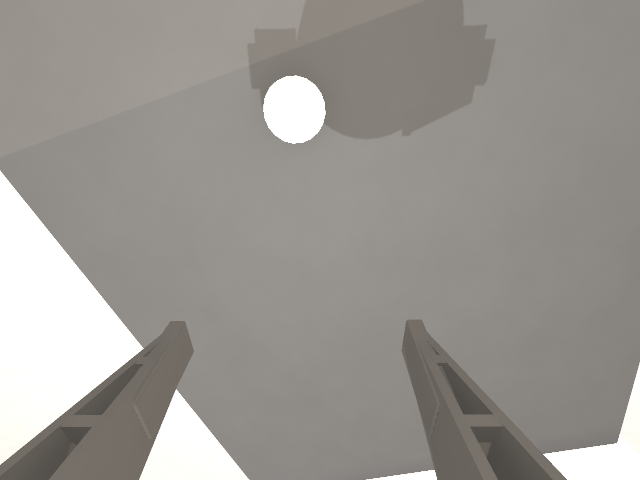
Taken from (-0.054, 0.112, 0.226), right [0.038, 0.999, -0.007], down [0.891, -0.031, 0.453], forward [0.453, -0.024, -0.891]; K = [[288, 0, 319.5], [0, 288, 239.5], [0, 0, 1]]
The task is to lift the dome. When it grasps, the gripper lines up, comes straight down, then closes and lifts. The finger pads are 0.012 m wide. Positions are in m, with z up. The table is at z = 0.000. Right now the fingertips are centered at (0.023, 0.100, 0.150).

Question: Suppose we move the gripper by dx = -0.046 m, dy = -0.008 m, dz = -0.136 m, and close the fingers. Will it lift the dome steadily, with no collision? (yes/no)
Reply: no

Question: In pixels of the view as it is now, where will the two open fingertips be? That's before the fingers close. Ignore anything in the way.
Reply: (242, 144) and (350, 143)

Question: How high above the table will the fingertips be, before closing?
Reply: 0.014 m

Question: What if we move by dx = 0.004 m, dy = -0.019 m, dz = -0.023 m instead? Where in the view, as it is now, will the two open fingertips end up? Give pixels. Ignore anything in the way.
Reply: (172, 304) and (346, 303)

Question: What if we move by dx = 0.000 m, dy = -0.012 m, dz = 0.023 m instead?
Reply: (118, 396) and (381, 395)
